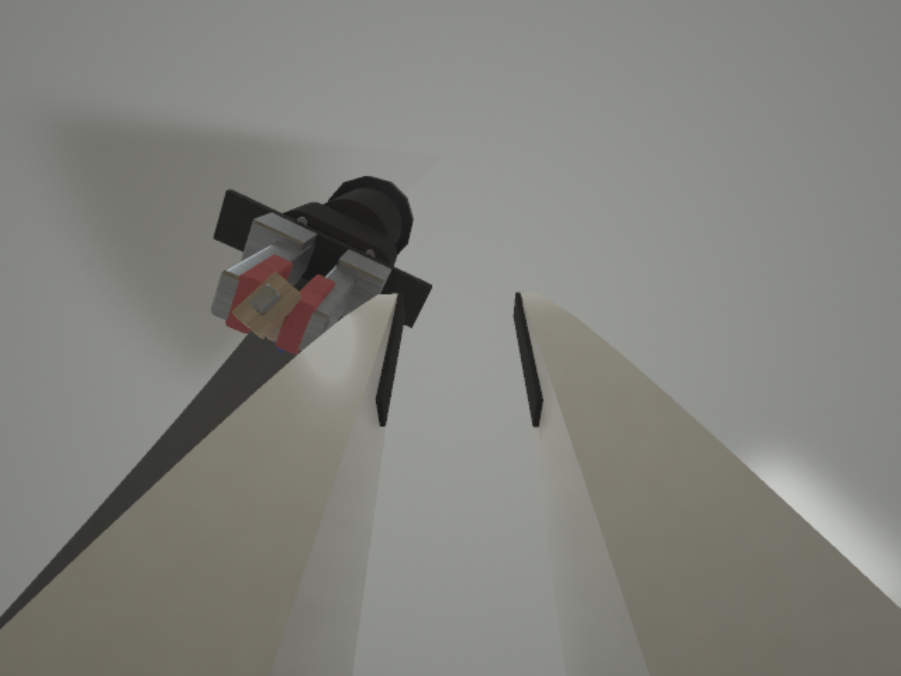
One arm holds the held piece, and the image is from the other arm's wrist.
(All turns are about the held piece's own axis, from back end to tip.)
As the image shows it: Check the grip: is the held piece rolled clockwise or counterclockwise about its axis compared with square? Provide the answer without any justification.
Clockwise
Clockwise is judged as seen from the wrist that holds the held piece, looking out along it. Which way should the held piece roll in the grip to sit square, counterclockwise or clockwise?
Clockwise
